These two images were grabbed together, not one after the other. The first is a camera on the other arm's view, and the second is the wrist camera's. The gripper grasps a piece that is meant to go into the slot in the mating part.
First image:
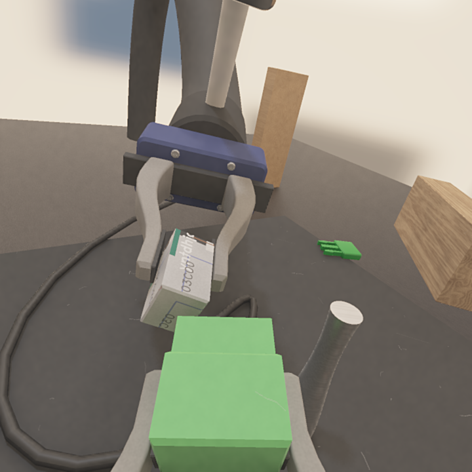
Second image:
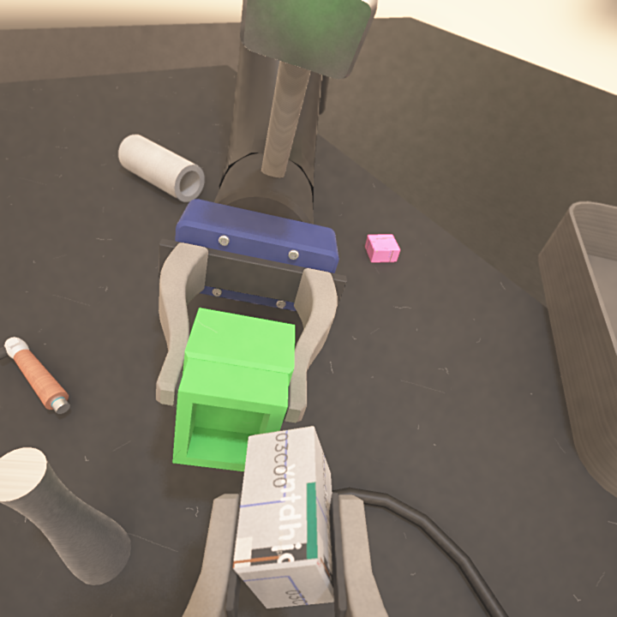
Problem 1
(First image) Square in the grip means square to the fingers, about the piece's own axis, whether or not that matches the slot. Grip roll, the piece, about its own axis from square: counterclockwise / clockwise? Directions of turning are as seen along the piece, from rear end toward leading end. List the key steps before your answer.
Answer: Across its leading end, its midline runs from (151, 305) to (193, 319)
Square in the fingers, that would run from (150, 309) to (195, 316)
So it's rolled about 15° counterclockwise
Answer: Counterclockwise
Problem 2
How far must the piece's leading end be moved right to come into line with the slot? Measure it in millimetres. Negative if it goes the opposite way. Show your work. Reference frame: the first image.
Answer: Leading end at (173, 313), slot at (223, 347)
Gap along the axis ≈ 8.7 mm
Pushed straight in, it lands at (169, 332)
Its miss has a component of 55.6 px left
Scale that way ≈ 2.74 px/mm
Offset = 55.6 / 2.74 = 20.3 mm
Answer: +20.3
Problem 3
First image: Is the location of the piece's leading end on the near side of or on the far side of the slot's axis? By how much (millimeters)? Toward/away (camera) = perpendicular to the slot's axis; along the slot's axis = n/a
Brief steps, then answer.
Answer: The first image: leading end at (173, 313), slot at (223, 347)
The second image: leading end at (291, 453), slot at (226, 436)
Let g be the gap along the axis, d the offset away from the first image's camera, and s the offset to the right in the first image
s ≈ -20.3 mm
In the first image it looks 12.0 mm out along the axis: 0.85 g - 0.53 d - 0.05 s = 12.0
In the second image it looks 2.4 mm out along the axis: 0.82 g + 0.57 d + 0.04 s = 2.4
Solving: g = 8.7 mm, d = -6.8 mm
Answer: Near side, 6.8 mm
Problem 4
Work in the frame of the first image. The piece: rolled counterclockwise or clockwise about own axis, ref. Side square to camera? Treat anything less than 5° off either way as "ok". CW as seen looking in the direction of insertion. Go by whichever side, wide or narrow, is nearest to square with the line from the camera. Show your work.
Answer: Across its leading end, its midline runs from (151, 305) to (193, 319)
Square to the camera, that would run from (150, 309) to (195, 316)
So it's rolled about 15° counterclockwise
Answer: Counterclockwise
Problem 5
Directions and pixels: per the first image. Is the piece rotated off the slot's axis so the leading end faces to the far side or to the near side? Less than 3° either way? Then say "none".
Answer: none
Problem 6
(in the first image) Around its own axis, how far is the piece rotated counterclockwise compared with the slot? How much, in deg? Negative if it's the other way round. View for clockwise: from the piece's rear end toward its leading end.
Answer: +27
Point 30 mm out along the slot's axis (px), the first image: (225, 288)
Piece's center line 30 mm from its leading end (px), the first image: (183, 259)
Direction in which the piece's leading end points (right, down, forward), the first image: [0.00, 0.62, -0.79]
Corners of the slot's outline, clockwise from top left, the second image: (192, 402), (270, 414), (255, 465), (186, 457)
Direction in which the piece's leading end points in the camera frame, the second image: [-0.01, -0.60, 0.80]
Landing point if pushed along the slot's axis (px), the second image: (292, 428)
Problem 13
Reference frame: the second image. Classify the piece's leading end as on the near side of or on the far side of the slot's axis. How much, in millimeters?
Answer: Near side, 6.6 mm
